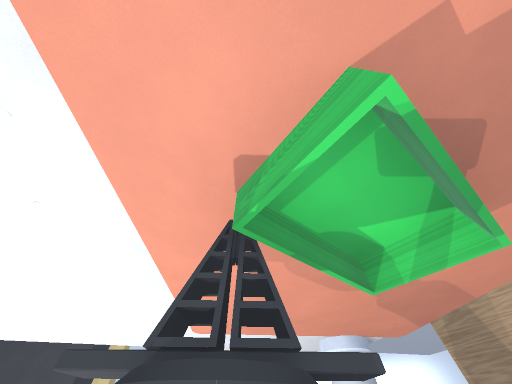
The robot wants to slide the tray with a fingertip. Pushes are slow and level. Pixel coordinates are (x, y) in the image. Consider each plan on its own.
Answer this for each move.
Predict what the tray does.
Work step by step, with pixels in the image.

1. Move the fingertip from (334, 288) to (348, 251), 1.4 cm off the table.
Center of mass: (360, 210)
The line of the push goes through the center of mass.
The fingertip meets that side 43° from head-on, so it slides along it, and the force ends up right of the center of mass.
That turns it counterclockwise.
Answer: It slides, and turns counterclockwise by about 15° (seen from above).

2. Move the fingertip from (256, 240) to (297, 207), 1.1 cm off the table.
Center of mass: (360, 210)
Looking along the push, its line passes 3.4 cm left of the center of mass.
Pushing on the left turns it clockwise.
Answer: It slides, and turns clockwise by about 15° (seen from above).
